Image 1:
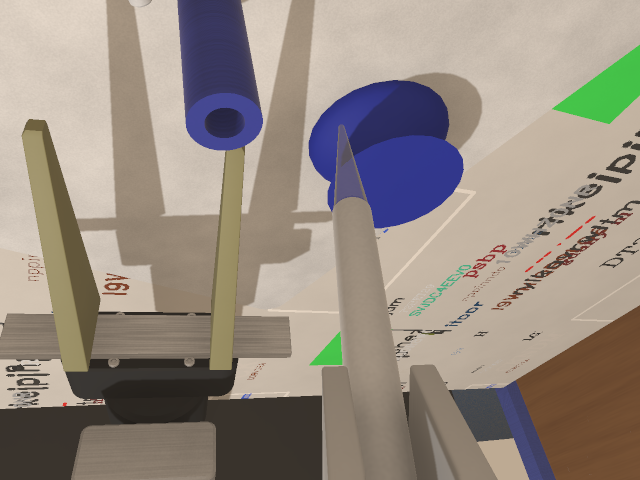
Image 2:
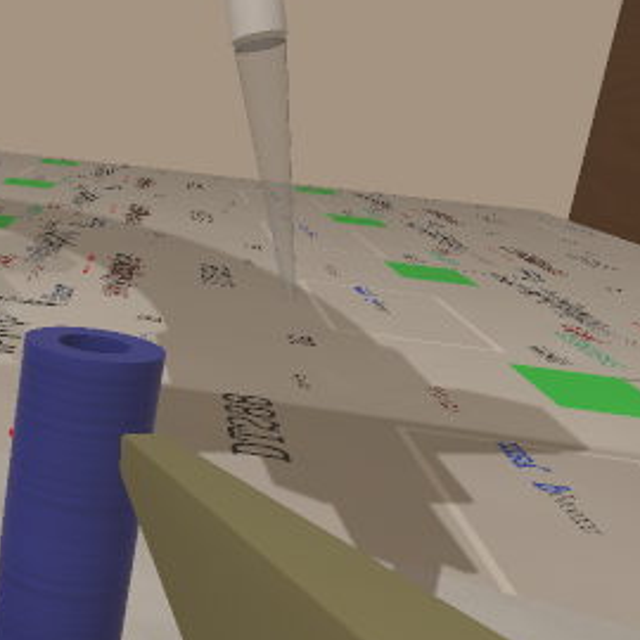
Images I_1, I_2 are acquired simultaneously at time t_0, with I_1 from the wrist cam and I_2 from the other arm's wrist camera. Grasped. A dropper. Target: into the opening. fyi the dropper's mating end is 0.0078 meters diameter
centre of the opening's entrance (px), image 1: [224, 123]
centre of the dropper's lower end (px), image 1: [341, 127]
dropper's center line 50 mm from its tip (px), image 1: [355, 241]
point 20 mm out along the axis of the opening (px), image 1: [231, 177]
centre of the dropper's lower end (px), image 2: [291, 301]
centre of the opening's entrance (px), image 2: [94, 343]
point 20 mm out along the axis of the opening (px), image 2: [113, 209]
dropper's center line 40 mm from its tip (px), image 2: [259, 42]
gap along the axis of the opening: 8 mm
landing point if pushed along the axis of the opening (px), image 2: [281, 350]
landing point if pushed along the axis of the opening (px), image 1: [335, 107]
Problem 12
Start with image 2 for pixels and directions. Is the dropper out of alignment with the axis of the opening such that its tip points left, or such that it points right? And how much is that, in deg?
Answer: right, 15.8 degrees
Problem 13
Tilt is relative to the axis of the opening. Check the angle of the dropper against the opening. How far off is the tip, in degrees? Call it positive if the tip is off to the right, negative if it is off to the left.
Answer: +15.8°
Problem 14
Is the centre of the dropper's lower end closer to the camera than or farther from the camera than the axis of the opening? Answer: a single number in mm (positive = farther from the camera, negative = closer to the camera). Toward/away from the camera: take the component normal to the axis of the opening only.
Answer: 14
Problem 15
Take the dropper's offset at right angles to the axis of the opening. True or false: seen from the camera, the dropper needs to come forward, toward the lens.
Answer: True
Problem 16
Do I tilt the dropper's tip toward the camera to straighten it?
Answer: No.
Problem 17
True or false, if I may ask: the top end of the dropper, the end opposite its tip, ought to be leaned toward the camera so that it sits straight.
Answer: True
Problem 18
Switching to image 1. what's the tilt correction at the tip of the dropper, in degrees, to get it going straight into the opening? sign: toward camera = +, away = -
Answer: +18.4°
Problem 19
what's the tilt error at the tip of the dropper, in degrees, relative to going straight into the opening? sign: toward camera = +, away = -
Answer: -18.4°
